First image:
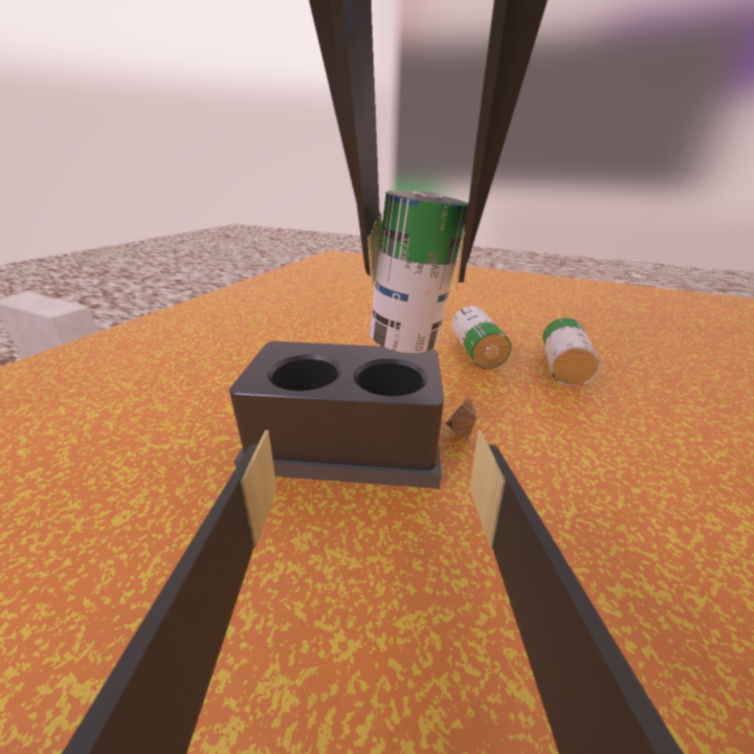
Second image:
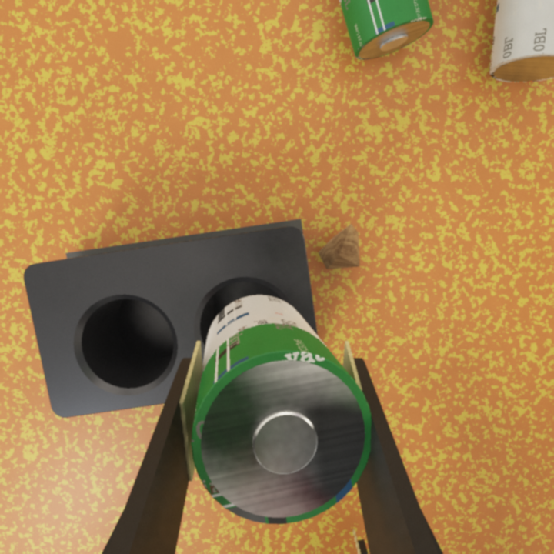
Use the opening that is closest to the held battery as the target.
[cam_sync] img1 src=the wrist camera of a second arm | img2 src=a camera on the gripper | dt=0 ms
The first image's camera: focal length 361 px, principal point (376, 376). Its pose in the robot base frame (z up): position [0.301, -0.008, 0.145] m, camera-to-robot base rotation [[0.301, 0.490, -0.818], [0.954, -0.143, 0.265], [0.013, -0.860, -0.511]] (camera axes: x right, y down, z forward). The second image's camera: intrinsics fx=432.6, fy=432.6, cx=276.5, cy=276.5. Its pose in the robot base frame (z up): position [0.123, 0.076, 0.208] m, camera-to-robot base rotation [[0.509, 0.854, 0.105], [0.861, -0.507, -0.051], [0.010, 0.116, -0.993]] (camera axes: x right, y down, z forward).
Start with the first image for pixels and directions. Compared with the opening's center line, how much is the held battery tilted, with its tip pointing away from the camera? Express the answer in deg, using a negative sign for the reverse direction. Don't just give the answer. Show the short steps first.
If it were straight, the held battery would be seen about 66° from end-on
It's seen about 65° from end-on
Its tail end leans 66 - 65 = 1° towards the camera, so its tip points away from the camera
So: 1
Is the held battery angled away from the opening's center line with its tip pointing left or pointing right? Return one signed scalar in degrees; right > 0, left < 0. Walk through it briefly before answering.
Tip at (403, 336)
50 mm back along its center line: (422, 226)
If it were straight, that would be at (409, 225)
The difference has a component of 13.0 px right
At about 2.45 px/mm, that's 13.0 / 2.45 = 5.3 mm
Its tail end leans asin(5.3 / 50) = 6° that way, so its tip points left
So: -6
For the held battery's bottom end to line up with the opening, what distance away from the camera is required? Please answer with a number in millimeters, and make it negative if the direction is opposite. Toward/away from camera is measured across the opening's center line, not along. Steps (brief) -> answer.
The first image: tip at (403, 336), opening at (390, 375)
The second image: tip at (258, 346), opening at (245, 328)
Let g be the gap along the axis, d the offset away from the first image's camera, and s the offset to the right in the first image
s ≈ 5.4 mm
In the first image it looks 18.9 mm out along the axis: 0.86 g + 0.51 d - 0.01 s = 18.9
In the second image it looks 4.3 mm out along the axis: 0.24 g - 0.89 d - 0.4 s = 4.3
Solving: g = 22.7 mm, d = -1.1 mm
So: 1.1
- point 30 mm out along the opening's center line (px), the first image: (392, 321)
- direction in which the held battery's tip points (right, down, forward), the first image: [-0.12, 0.84, 0.53]
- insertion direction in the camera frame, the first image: [-0.01, 0.86, 0.51]
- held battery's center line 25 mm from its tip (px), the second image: (266, 372)
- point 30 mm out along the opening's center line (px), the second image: (239, 351)
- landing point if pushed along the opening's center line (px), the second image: (260, 329)
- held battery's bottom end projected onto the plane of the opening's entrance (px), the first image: (401, 377)
